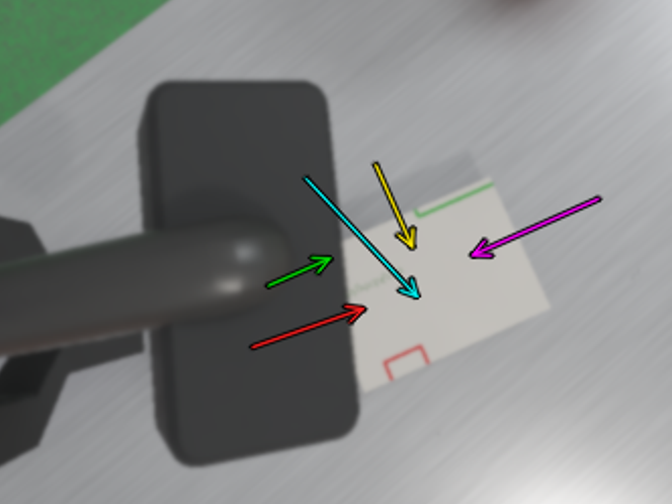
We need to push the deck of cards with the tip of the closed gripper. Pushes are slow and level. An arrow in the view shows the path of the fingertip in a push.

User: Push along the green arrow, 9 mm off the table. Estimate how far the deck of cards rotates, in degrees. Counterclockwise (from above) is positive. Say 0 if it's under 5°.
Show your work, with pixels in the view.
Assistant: The push goes from (268, 285) to (329, 258).
In the view, it goes mostly right.
The center of mass is at (426, 282).
The push's line passes above the center of mass.
Pushing right, above the center of mass, turns it clockwise.
Answer: -12
